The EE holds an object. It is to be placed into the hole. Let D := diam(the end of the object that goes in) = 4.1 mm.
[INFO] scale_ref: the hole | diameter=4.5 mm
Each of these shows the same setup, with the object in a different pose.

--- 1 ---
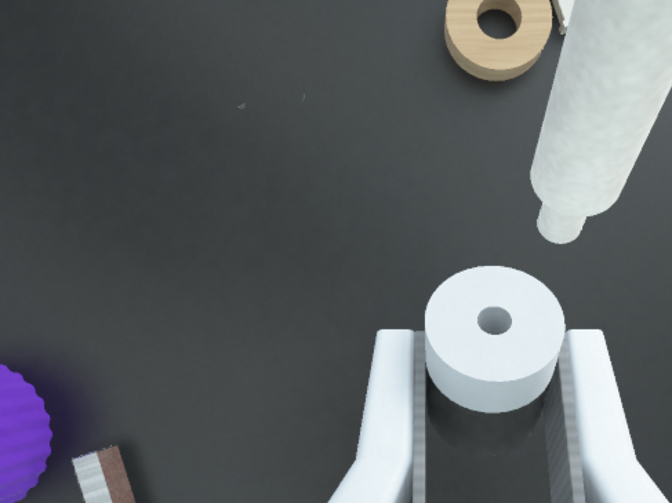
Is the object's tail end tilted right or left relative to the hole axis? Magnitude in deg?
3 degrees right
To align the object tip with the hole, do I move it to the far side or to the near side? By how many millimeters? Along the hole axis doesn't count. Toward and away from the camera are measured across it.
4.6 mm to the far side
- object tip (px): x=558, y=225
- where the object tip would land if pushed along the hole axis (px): x=528, y=357
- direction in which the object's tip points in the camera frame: [-0.02, 0.40, 0.92]
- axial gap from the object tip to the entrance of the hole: 23.9 mm

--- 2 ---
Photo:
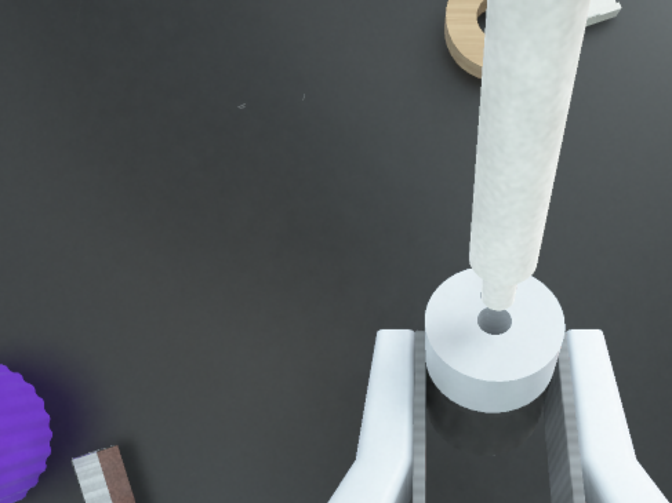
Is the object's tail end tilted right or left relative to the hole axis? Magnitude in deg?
0 degrees
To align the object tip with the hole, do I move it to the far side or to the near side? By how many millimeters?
0.0 mm
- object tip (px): x=497, y=297
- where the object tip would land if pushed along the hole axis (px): x=494, y=320
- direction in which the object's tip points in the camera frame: [0.00, 0.55, 0.83]
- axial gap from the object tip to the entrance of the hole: 5.0 mm

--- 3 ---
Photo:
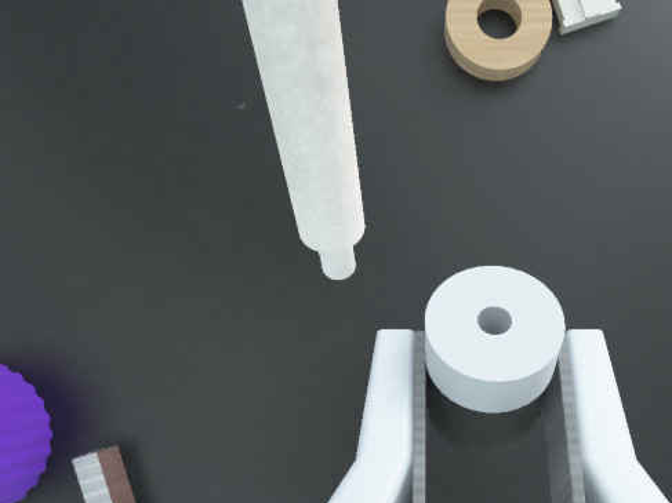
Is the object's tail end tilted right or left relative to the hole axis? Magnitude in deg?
0 degrees
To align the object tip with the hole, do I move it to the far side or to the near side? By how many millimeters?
5.4 mm to the near side
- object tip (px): x=339, y=267
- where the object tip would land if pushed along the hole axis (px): x=343, y=290
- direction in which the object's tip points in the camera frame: [0.00, 0.55, 0.83]
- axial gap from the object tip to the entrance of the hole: 4.9 mm
